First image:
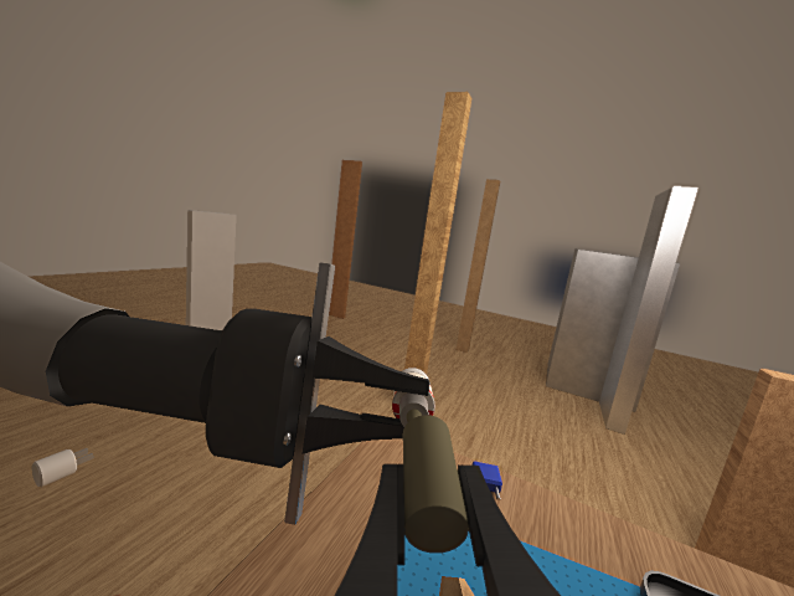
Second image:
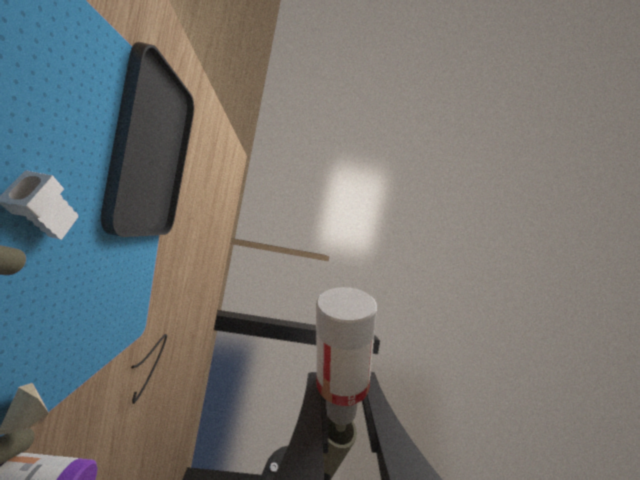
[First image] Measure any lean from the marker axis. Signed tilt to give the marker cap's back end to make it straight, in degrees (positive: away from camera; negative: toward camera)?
-19°
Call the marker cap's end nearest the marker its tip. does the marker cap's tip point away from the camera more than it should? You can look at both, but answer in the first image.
no
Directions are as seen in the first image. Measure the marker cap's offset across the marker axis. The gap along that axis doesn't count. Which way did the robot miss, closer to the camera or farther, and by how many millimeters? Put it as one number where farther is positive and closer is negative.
+2 mm
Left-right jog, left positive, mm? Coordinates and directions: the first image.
4 mm
